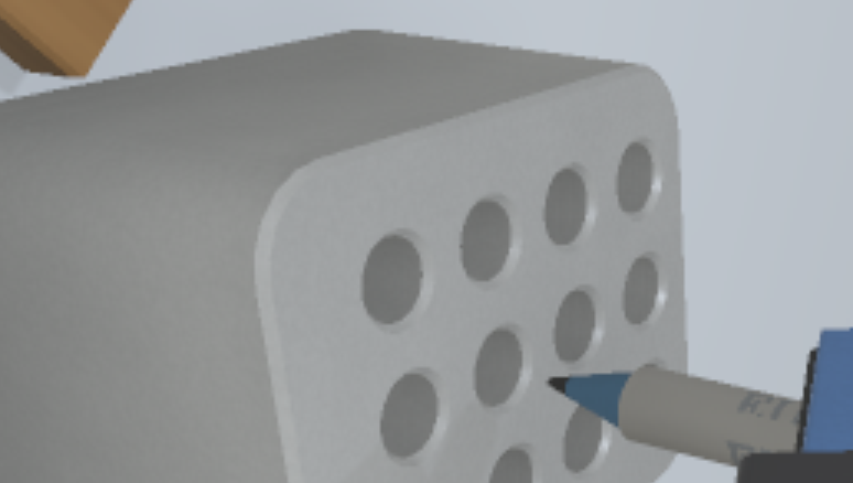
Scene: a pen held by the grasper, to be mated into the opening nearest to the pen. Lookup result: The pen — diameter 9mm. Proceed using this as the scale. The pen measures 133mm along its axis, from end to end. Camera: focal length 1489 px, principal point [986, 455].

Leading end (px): [549, 381]
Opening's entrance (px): [504, 368]
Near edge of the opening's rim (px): [480, 364]
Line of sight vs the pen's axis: 56.2 deg
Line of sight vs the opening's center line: 55.0 deg
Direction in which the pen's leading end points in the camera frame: [-0.93, -0.22, 0.30]
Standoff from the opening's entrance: 7 mm
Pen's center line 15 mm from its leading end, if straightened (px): [661, 404]
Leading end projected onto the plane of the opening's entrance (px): [500, 371]
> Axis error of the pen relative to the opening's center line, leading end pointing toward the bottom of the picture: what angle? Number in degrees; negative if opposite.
-1.7
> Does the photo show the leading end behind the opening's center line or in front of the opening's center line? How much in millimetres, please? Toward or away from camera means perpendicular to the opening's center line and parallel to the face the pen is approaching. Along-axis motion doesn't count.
1 mm in front
